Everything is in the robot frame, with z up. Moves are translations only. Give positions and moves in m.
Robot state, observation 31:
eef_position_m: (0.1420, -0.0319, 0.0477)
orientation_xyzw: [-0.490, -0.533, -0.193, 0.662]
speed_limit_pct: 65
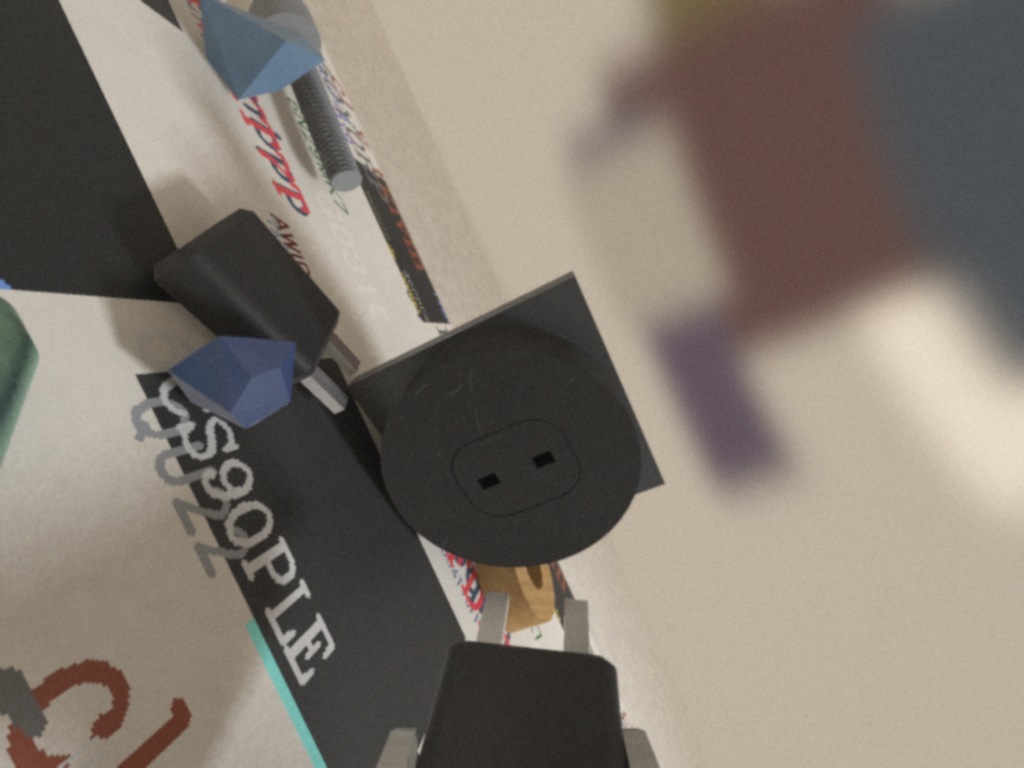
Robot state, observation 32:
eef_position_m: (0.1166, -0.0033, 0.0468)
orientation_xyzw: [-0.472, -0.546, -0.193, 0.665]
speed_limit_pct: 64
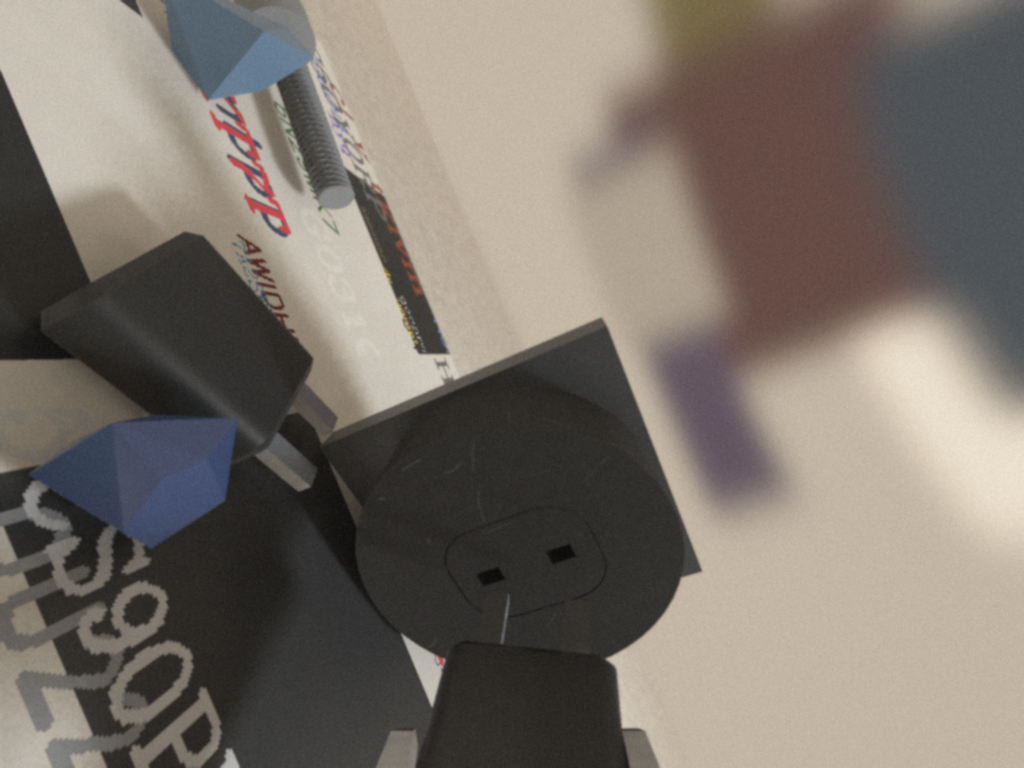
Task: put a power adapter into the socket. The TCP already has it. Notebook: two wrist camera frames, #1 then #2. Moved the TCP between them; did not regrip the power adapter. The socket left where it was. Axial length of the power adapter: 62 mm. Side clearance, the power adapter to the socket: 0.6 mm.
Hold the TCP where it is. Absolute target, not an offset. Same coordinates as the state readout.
(0.1166, -0.0033, 0.0468)
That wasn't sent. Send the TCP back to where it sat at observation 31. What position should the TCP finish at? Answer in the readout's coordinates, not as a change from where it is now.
(0.1420, -0.0319, 0.0477)
